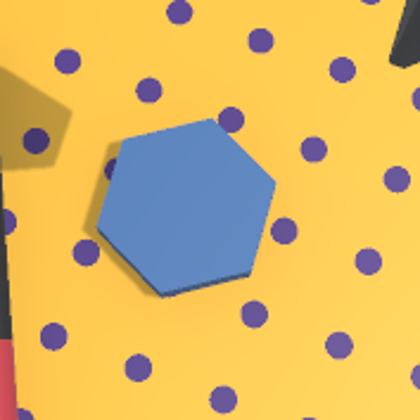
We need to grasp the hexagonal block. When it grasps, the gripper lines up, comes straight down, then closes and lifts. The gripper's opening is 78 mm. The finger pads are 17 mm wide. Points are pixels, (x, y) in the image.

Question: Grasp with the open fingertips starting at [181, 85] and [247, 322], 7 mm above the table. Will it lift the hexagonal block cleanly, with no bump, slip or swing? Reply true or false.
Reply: true
